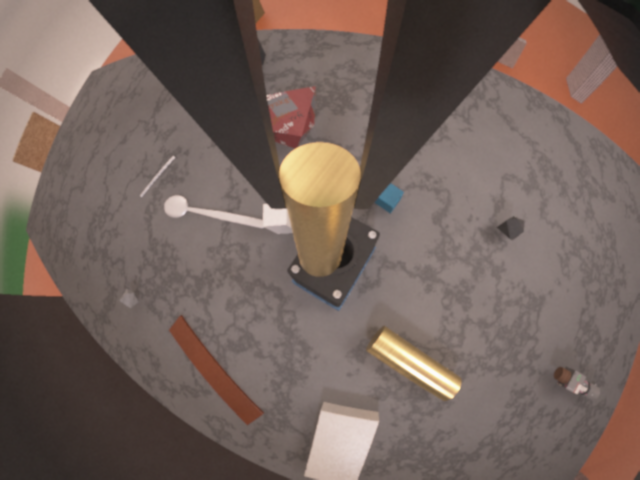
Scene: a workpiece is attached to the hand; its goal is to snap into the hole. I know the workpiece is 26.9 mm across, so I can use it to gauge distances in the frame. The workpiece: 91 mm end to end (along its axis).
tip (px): (319, 256)
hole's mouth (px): (335, 251)
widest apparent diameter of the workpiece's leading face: 41 px
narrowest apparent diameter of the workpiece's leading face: 39 px
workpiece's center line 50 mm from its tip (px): (319, 223)
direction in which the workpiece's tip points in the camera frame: [0.00, 0.37, 0.93]
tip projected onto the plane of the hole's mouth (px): (321, 264)
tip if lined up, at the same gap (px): (336, 242)
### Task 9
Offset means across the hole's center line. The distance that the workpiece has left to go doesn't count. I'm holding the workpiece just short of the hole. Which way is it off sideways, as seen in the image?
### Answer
Left.
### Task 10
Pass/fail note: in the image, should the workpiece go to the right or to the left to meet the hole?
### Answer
To the right
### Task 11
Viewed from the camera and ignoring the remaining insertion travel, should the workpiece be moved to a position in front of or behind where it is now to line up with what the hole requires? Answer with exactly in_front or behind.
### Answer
behind
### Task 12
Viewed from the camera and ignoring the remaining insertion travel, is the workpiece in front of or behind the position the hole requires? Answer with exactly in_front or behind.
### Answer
in_front
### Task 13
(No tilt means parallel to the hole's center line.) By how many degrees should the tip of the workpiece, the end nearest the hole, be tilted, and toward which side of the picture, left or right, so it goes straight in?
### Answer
3° to the right
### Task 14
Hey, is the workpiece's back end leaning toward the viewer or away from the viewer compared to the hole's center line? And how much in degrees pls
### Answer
away, 1 deg
